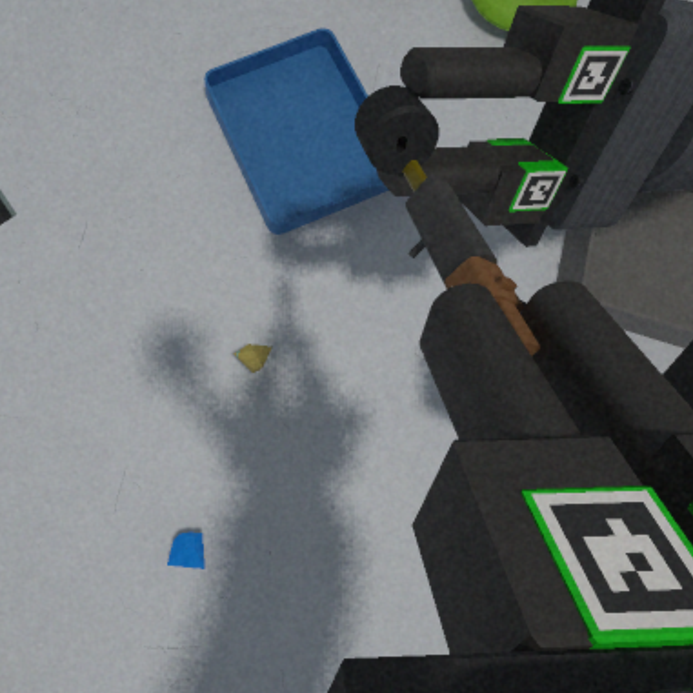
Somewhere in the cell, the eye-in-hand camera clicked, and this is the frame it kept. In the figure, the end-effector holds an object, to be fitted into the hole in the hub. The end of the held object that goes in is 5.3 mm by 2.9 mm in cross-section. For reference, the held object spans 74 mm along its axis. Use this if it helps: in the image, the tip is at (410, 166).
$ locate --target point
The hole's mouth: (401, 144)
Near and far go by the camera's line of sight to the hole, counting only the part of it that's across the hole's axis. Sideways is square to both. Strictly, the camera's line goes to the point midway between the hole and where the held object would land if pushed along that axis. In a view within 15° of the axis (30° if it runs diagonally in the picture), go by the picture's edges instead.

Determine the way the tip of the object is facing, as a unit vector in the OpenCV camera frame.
[-0.05, -0.71, 0.71]
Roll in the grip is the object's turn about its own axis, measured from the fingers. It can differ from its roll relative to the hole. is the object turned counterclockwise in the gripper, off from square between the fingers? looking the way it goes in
no
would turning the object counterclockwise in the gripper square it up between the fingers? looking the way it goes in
yes
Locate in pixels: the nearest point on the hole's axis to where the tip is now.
(411, 160)
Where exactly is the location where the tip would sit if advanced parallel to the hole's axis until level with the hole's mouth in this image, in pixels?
(400, 151)
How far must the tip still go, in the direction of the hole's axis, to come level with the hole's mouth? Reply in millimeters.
11 mm
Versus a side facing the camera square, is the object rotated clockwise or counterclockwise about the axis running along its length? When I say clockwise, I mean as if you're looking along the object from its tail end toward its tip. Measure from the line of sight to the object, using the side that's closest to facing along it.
counterclockwise
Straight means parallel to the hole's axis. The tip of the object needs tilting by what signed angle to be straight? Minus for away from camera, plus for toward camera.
-4°
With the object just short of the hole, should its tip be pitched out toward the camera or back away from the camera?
Back away from the camera
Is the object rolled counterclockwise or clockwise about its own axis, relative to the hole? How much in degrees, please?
Can't tell exactly from this view: probably between 53° clockwise and 23° clockwise. A closer look or another angle would help.
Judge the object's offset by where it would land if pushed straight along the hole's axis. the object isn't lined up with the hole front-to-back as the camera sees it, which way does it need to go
forward, toward the camera
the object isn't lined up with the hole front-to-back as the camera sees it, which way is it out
back, away from the camera
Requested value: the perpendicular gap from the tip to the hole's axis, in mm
2 mm
